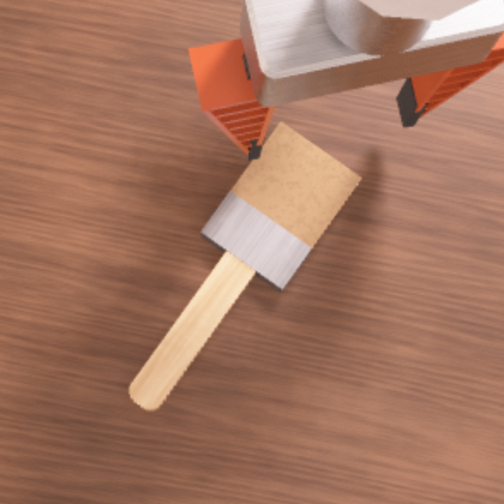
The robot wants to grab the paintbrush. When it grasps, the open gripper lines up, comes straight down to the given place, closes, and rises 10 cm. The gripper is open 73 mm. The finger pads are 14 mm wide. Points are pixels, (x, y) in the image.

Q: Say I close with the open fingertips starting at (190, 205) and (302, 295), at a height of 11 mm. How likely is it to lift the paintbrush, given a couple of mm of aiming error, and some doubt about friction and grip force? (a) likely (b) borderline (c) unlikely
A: b
